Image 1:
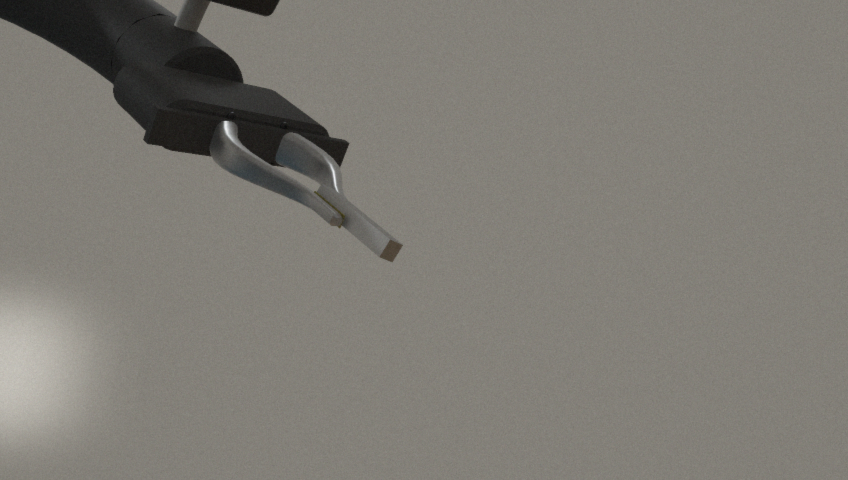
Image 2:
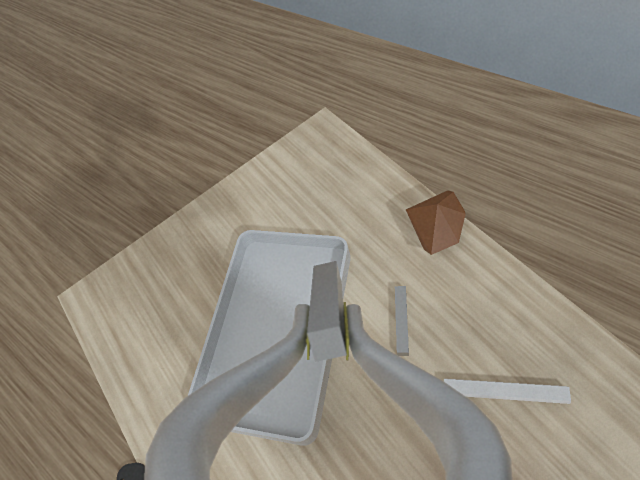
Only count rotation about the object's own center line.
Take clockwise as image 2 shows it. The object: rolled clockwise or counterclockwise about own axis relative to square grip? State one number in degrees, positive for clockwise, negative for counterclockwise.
-13
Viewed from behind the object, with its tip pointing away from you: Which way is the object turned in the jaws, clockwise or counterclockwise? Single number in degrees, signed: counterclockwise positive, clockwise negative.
13
